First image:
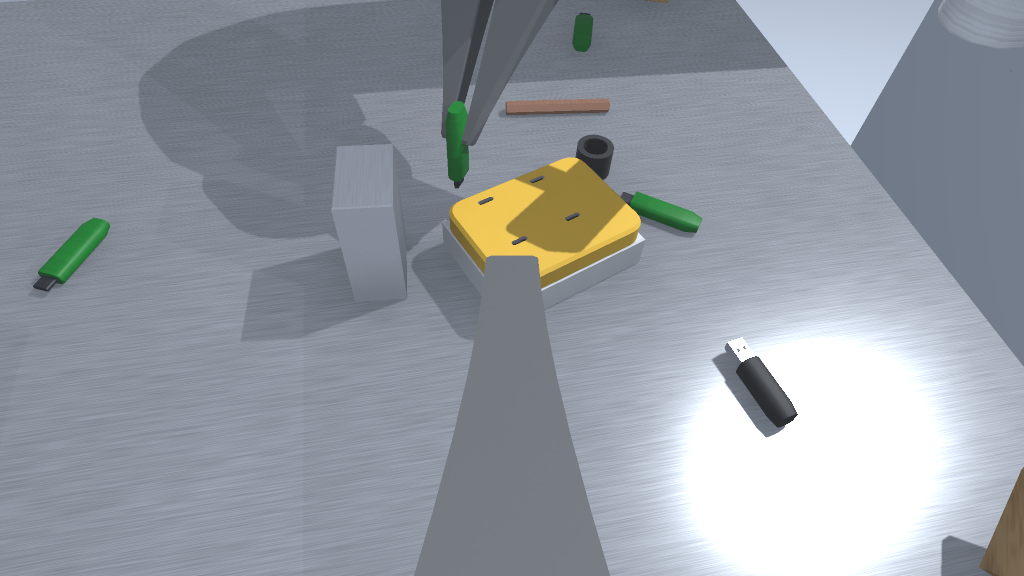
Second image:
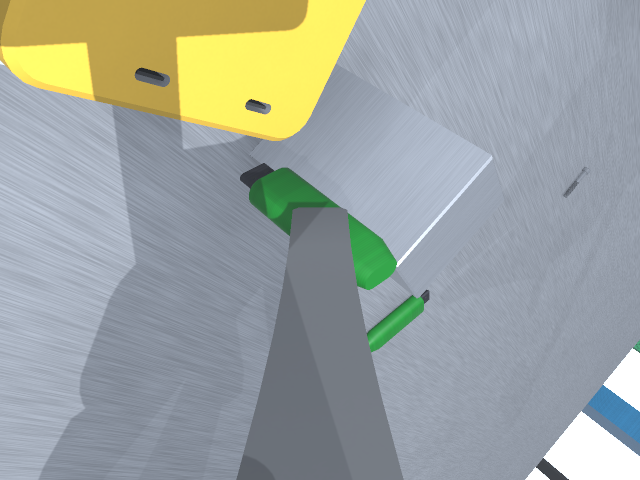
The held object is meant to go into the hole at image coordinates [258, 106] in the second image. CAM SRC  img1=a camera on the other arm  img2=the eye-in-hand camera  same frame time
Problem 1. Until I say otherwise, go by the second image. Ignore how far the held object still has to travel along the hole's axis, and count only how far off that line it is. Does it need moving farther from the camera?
No.
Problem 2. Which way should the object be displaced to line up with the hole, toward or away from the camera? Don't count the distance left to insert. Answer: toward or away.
toward
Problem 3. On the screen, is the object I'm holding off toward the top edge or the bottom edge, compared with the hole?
bottom
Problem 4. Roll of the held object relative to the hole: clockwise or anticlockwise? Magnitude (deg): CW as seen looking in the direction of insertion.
35 degrees anticlockwise
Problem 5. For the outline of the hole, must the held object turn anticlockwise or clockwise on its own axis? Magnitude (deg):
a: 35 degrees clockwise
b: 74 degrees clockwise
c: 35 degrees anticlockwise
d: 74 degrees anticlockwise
a
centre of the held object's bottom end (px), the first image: [459, 183]
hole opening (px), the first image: [485, 200]
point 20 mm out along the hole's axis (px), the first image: [486, 170]
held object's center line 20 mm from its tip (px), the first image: [457, 152]
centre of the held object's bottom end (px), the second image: [252, 171]
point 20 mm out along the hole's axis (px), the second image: [312, 145]
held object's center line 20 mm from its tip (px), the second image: [303, 212]
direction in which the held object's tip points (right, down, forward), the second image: [-0.65, -0.53, 0.54]
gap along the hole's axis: 0.15 cm
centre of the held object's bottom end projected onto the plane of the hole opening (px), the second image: [249, 168]
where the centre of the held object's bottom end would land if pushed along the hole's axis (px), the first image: [459, 185]
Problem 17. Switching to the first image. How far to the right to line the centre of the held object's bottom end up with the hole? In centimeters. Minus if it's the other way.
1.32
